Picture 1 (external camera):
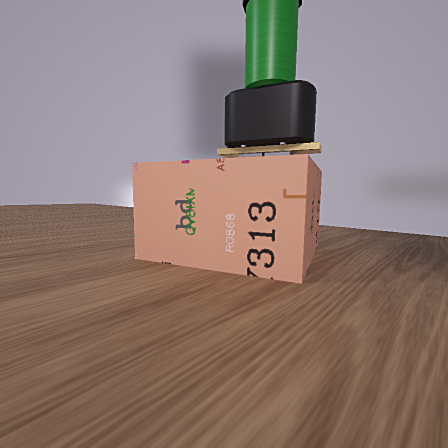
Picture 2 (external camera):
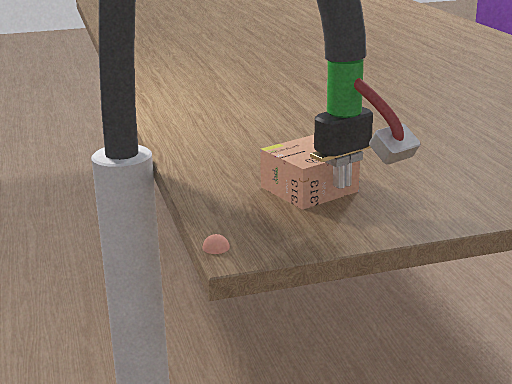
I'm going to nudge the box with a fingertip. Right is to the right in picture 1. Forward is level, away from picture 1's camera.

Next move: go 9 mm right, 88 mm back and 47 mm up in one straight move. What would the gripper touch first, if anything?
The box
